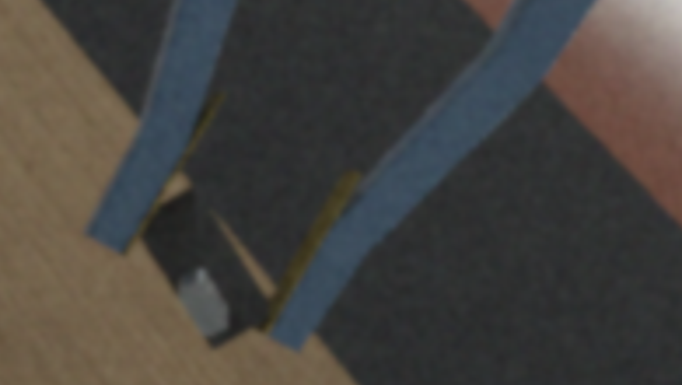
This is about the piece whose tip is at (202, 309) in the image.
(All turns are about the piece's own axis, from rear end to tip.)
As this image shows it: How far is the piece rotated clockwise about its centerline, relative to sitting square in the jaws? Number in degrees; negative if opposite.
27
